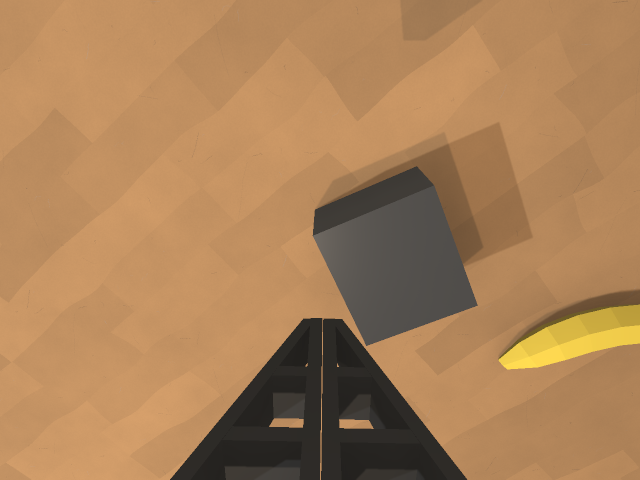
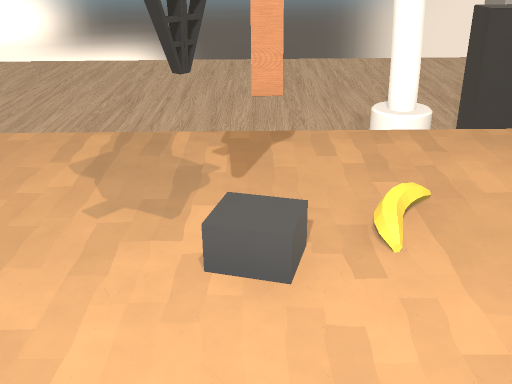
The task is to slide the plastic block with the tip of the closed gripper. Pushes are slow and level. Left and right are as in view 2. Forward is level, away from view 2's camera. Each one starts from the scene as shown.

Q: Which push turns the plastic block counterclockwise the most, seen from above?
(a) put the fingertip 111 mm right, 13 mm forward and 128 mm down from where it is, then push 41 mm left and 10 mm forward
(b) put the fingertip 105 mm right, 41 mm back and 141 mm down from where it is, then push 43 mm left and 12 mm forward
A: (a)

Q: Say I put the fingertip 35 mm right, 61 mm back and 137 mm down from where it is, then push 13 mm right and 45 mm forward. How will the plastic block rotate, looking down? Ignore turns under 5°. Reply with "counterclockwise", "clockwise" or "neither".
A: neither

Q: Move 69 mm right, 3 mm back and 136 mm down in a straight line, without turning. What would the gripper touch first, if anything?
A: The plastic block

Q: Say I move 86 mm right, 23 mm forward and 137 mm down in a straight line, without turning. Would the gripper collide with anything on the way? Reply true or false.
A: true
